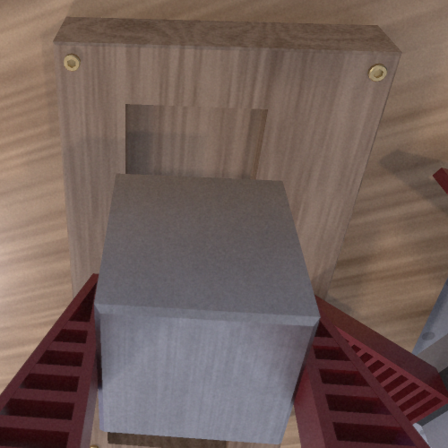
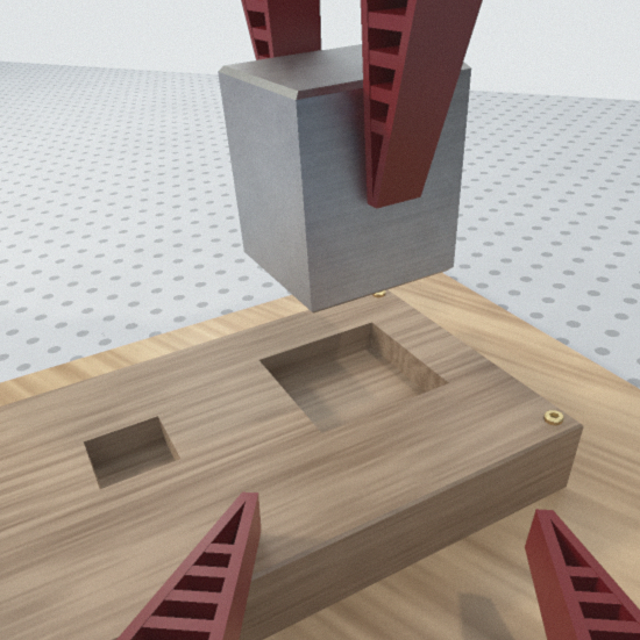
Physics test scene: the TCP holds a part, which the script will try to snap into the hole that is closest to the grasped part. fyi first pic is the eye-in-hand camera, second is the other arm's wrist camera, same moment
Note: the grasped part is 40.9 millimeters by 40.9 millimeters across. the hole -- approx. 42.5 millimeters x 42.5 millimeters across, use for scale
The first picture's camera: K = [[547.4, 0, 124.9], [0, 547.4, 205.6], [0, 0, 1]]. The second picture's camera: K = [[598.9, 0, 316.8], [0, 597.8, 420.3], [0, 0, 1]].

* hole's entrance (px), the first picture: [190, 166]
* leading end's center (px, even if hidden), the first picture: [192, 237]
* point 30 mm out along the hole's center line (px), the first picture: [192, 224]
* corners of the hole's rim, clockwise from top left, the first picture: [125, 103], [268, 109], [248, 222], [125, 216]
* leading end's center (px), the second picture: [344, 263]
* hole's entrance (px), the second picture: [349, 371]
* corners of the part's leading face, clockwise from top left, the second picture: [250, 256], [367, 224], [446, 271], [314, 313]
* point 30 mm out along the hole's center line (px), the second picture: [346, 281]
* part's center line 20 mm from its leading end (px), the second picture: [341, 187]
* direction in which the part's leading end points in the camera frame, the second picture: [0.06, 0.77, 0.63]
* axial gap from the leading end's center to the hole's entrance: 35 mm
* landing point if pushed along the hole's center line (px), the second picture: [347, 371]
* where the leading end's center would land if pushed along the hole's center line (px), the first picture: [190, 168]

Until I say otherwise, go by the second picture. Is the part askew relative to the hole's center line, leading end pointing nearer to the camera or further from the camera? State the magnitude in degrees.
0.1° further

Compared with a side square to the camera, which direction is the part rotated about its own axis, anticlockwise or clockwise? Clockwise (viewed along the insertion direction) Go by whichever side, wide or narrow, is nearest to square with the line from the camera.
anticlockwise
